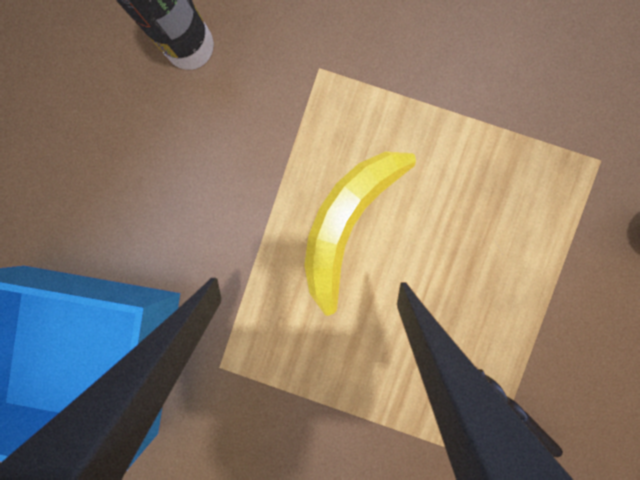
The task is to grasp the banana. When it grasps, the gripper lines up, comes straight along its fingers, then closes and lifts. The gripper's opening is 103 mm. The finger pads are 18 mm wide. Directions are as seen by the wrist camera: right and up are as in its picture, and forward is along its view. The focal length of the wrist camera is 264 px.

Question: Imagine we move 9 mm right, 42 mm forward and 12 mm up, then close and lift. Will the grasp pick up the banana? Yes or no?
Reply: No

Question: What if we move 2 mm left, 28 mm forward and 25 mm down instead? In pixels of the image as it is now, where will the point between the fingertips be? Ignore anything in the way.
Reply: [307, 320]

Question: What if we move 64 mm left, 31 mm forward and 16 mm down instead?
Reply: [218, 306]

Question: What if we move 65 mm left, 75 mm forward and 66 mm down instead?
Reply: [236, 351]
